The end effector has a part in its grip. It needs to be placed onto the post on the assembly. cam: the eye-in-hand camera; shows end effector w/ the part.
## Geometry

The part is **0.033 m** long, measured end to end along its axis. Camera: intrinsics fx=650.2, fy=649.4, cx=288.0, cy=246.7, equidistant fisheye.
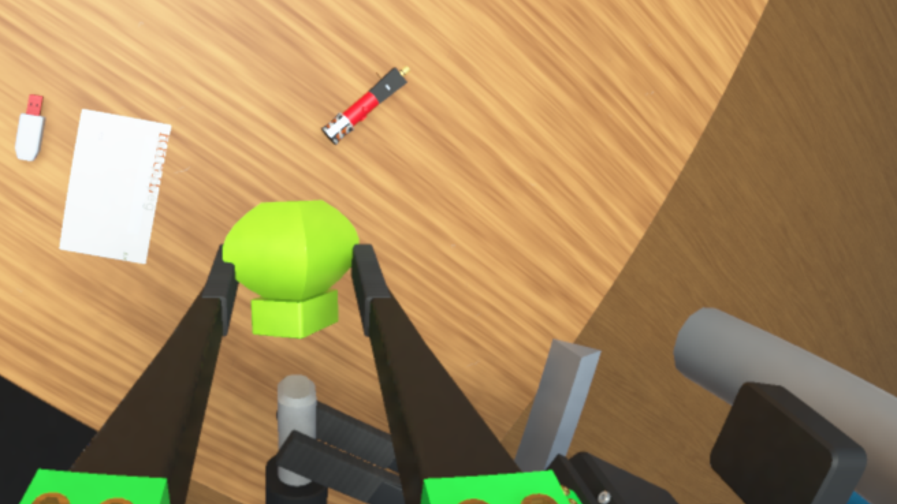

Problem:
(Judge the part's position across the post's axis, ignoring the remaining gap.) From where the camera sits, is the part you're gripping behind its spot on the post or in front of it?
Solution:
Behind

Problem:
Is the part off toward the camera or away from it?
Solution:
away

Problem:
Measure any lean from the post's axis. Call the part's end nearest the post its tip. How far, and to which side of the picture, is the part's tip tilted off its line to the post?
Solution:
2° to the right

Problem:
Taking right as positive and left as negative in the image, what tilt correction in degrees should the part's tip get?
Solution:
-2°

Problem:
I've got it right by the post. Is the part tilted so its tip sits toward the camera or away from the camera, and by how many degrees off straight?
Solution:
Tip toward the camera, 10°

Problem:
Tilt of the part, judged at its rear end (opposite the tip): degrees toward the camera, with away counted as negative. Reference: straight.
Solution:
-10°
